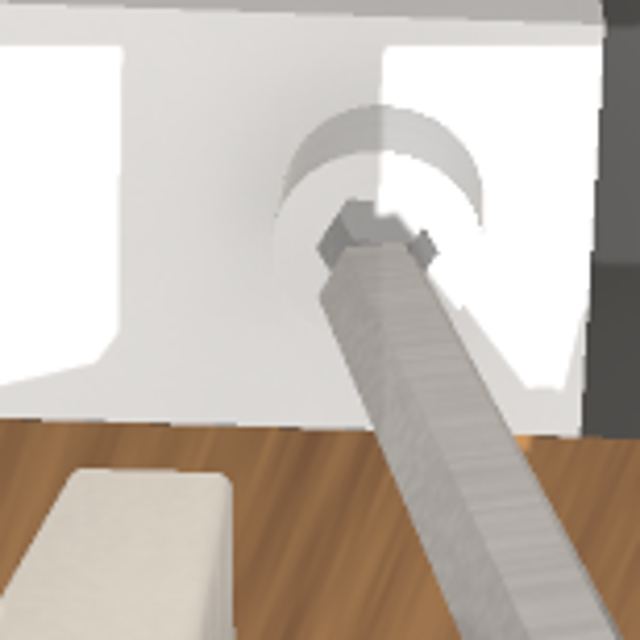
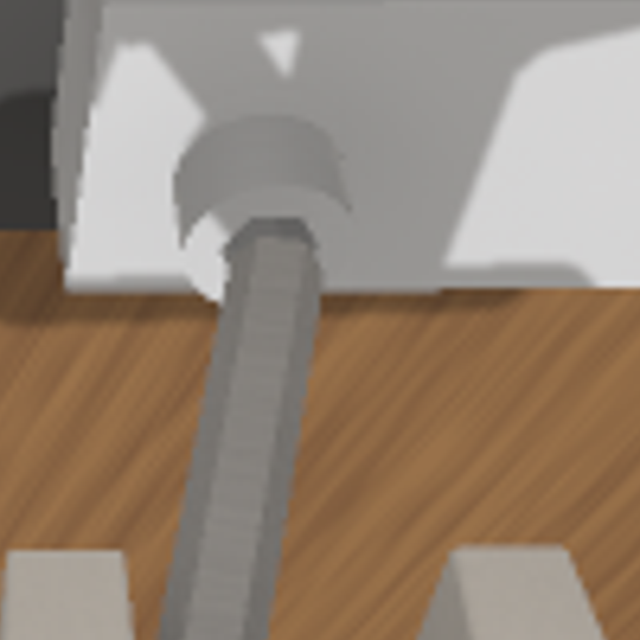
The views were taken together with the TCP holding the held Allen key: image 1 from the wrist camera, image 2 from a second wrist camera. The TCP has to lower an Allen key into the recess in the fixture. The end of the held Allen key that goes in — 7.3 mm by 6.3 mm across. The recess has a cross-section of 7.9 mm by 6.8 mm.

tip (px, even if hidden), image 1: (373, 287)
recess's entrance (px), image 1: (377, 249)
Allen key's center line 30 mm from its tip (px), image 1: (491, 532)
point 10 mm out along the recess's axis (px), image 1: (368, 320)
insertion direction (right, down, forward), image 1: [-0.01, -0.38, 0.92]
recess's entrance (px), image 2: (269, 249)
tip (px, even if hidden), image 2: (277, 263)
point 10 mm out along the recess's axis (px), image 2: (286, 342)
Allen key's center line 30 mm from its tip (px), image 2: (224, 567)
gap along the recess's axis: 3 mm
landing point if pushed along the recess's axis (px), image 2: (272, 237)
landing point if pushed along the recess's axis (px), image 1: (376, 267)
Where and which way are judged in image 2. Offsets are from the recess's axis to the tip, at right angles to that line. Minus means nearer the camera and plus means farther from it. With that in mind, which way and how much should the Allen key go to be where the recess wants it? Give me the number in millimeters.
+1 mm
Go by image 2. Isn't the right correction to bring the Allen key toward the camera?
No
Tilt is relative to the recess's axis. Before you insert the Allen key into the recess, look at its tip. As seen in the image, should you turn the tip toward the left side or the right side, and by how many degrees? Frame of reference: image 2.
The left side, 14 degrees
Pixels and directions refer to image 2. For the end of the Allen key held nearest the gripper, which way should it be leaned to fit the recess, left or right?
right
